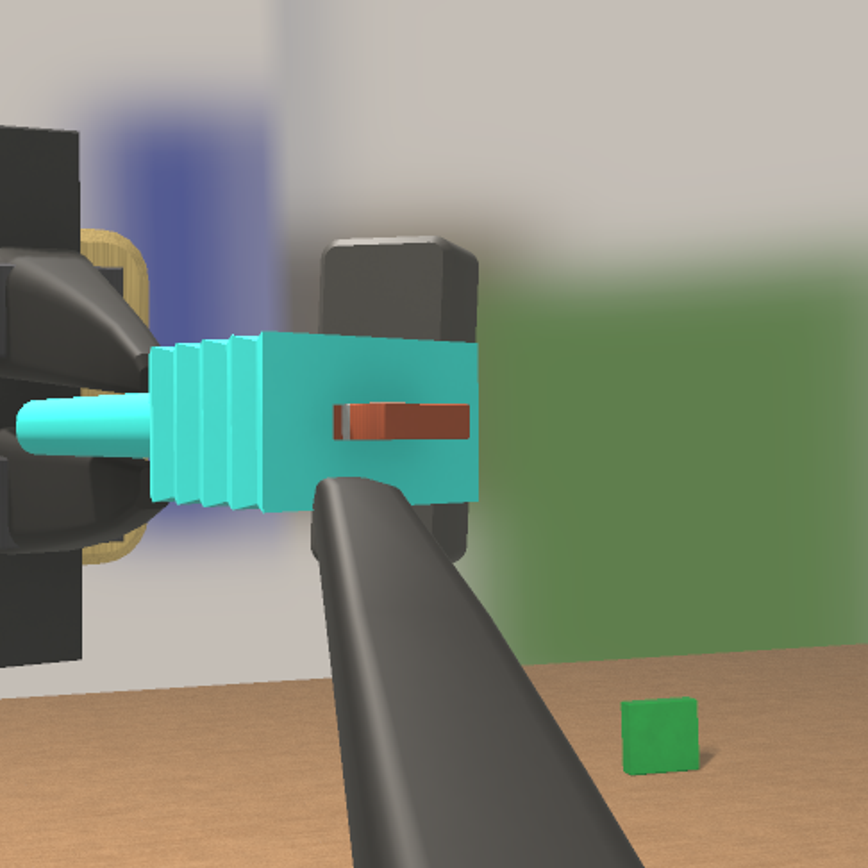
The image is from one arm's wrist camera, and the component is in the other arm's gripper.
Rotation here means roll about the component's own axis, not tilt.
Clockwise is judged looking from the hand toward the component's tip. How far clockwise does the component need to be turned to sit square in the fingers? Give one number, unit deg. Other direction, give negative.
2
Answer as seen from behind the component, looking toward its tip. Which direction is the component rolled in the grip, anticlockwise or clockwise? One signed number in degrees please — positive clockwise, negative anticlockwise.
-2
